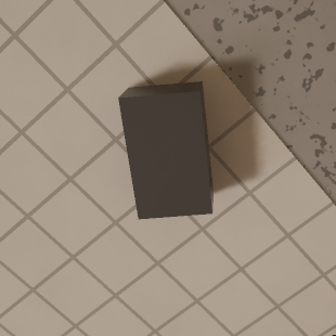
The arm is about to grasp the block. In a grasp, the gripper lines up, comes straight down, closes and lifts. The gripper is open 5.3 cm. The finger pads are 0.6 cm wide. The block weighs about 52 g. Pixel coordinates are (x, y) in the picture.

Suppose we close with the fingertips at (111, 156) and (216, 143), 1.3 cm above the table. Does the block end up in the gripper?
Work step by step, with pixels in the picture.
Way in: clear.
The fingers overlap it by 1.2 cm from their tips.
Width at the pads: 3.7 cm
Once gripped, the pads press on it head-on.
Weight: about 52 g
Center of mass: (170, 150), 0.1 cm horizontally from the middle of where it's gripped
The pads can hold that.
Answer: Yes
